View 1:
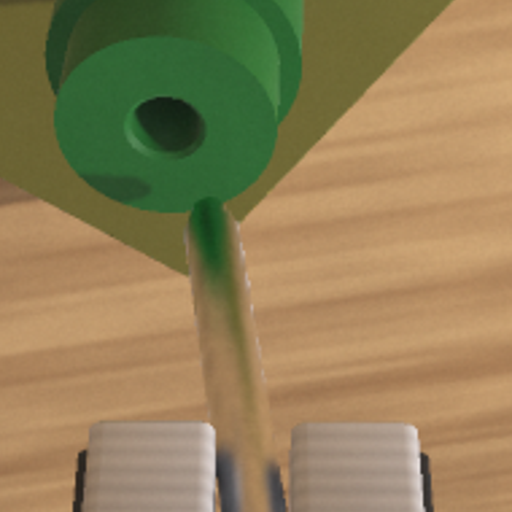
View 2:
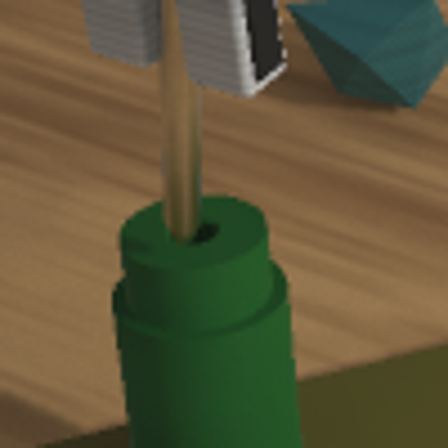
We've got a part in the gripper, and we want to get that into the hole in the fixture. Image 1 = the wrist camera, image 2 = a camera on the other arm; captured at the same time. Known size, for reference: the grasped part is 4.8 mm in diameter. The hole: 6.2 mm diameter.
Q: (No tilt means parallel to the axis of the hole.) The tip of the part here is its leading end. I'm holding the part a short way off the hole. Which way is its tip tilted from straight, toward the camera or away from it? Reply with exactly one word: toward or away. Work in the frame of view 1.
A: toward

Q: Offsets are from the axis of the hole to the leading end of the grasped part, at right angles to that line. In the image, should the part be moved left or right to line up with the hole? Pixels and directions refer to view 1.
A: Left

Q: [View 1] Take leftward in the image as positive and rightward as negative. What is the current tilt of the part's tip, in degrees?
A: 10°

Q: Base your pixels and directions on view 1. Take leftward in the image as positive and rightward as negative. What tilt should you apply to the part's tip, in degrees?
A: -10°

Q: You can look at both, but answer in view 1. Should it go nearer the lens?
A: Yes

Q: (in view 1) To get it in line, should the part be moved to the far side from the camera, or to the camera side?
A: To the camera side, 6 mm.

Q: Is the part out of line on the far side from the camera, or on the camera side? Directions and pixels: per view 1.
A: On the far side from the camera, 6 mm.
